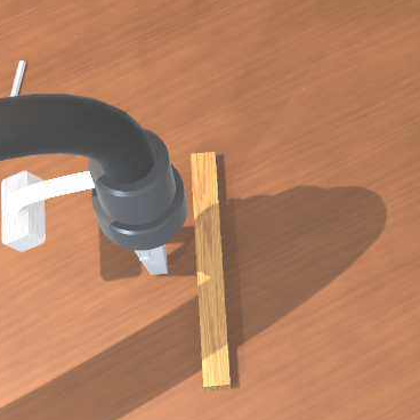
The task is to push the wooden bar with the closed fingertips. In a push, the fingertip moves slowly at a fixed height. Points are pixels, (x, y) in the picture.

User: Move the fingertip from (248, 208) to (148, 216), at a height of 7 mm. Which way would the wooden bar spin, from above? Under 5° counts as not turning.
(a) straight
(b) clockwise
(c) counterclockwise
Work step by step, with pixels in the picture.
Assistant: In the picture, it goes mostly left.
The center of mass is at (210, 267).
The push's line passes above the center of mass.
Pushing left, above the center of mass, turns it counterclockwise.
Answer: c
